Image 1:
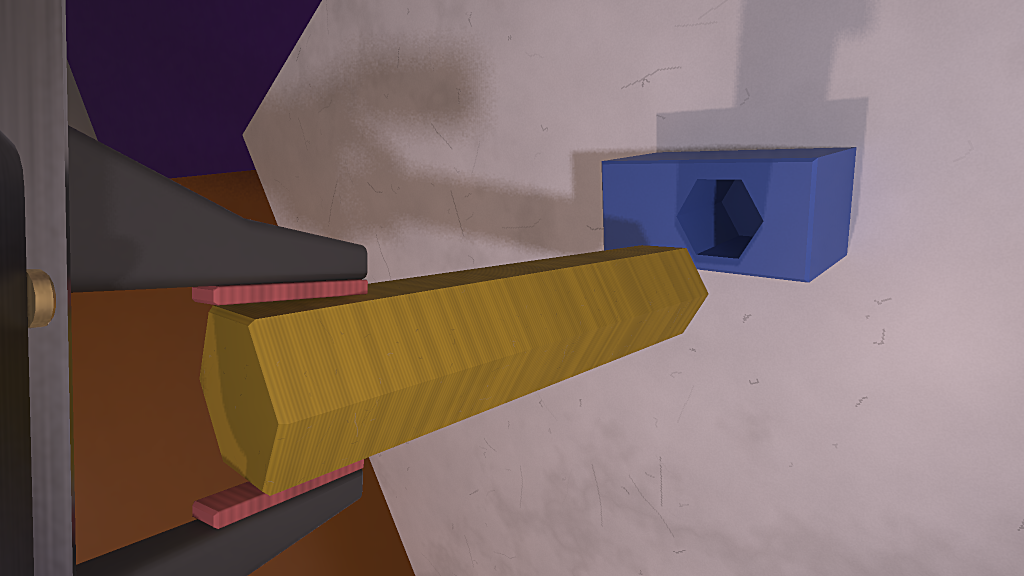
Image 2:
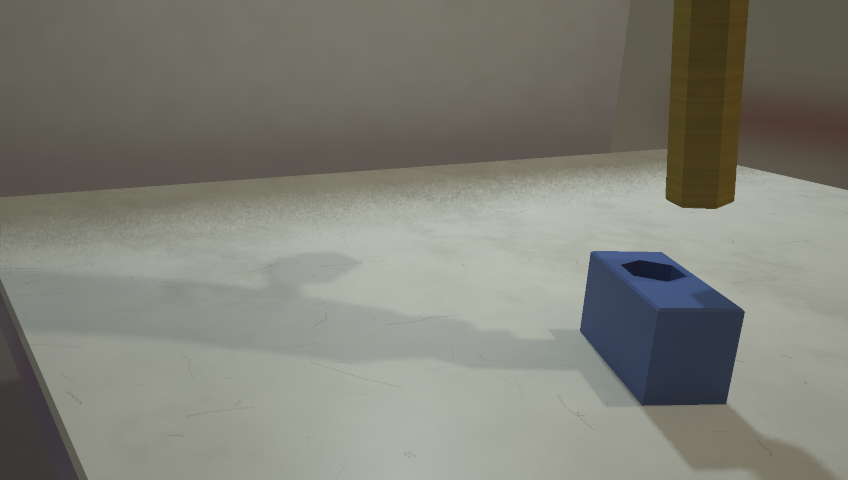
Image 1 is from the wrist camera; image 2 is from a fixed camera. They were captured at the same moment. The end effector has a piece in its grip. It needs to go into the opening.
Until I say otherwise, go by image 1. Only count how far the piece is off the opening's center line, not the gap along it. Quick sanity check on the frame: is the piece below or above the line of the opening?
Below

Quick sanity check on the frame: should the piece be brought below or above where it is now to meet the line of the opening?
Above

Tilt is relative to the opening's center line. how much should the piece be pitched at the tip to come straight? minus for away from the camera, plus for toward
+3°

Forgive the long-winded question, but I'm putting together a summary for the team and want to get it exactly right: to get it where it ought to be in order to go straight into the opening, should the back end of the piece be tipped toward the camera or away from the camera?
Away

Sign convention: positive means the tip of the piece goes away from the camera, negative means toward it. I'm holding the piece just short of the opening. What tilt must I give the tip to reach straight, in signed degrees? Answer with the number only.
-3

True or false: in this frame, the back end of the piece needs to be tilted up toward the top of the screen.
False

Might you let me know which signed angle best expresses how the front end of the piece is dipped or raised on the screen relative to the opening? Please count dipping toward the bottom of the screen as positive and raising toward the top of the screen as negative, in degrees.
+6°

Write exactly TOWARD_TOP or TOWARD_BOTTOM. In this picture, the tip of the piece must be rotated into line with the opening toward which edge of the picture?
TOWARD_TOP

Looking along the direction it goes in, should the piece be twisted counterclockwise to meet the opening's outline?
No.

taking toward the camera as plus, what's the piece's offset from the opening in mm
-8.6 mm

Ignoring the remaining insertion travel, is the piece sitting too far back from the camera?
Yes.

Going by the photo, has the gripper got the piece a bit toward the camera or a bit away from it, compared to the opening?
A bit away from the camera, 8.6 mm.
